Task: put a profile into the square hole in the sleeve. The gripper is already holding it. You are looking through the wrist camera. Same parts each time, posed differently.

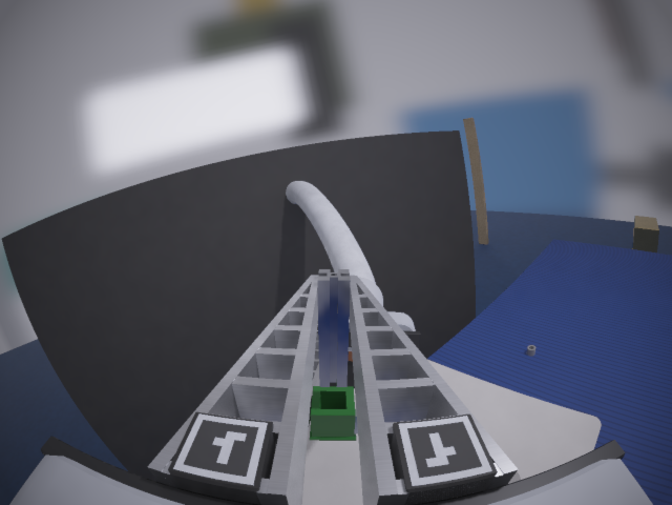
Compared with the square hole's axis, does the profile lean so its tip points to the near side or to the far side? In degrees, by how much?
0°
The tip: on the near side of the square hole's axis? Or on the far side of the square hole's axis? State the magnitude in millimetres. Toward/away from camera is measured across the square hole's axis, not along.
0.0 mm
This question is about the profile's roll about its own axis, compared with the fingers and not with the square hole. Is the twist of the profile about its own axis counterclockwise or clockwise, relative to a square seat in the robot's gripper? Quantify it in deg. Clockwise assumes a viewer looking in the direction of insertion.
0°
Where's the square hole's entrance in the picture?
[333, 399]

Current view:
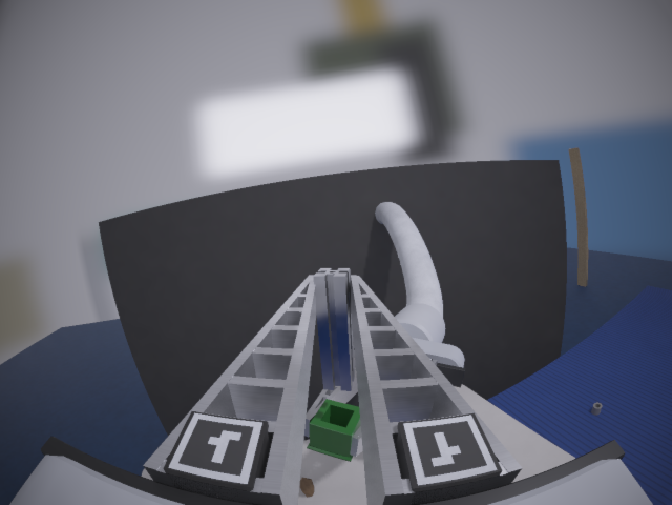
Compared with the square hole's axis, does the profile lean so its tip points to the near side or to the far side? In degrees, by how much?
Near side, 2°
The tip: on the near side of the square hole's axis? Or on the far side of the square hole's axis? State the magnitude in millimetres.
Far side, 0.2 mm
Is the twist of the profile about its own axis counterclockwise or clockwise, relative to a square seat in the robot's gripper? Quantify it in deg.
Clockwise, 11°
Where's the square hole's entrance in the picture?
[337, 415]

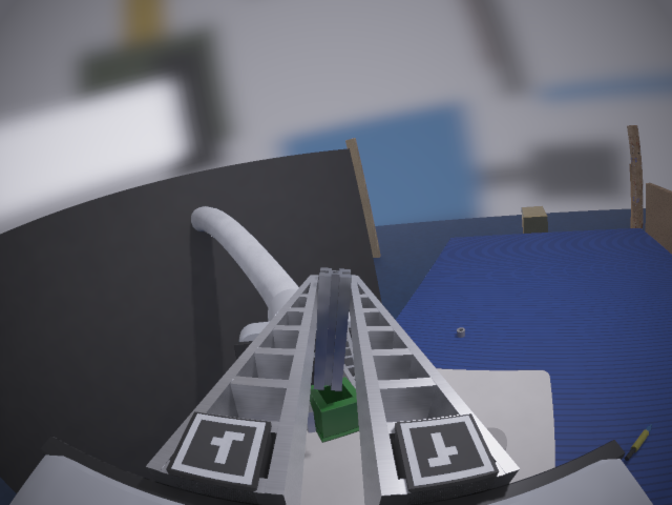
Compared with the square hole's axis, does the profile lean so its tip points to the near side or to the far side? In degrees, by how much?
Far side, 1°
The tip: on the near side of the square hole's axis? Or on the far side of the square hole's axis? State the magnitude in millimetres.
Near side, 1.5 mm
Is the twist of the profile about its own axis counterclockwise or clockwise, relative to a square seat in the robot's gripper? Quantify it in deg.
0°
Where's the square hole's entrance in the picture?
[334, 392]

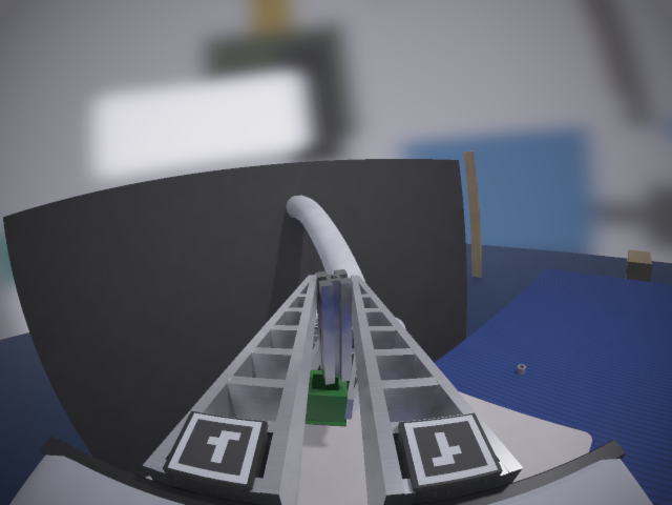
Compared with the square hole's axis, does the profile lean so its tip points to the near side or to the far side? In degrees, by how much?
Far side, 11°
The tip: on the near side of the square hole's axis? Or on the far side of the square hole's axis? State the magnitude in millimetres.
Near side, 0.5 mm
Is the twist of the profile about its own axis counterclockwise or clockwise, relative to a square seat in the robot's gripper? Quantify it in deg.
Counterclockwise, 13°
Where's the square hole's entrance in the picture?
[325, 382]

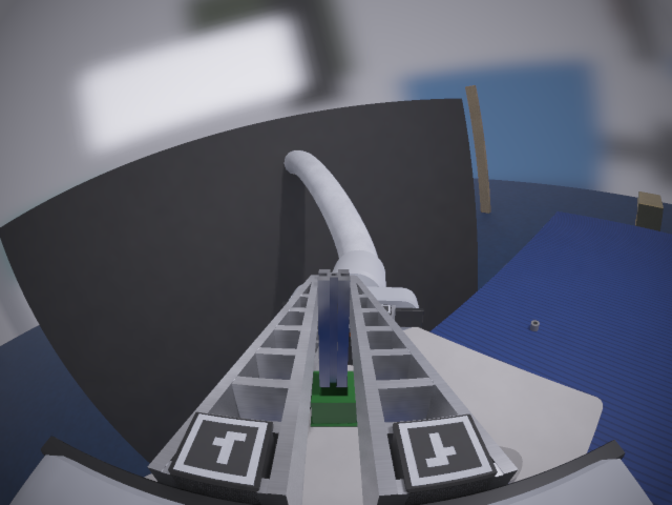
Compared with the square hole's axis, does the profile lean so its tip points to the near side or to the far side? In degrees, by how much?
Near side, 6°
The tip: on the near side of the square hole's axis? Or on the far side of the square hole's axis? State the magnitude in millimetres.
Far side, 0.2 mm
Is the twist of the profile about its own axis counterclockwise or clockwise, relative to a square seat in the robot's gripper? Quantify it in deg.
0°
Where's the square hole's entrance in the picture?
[334, 385]
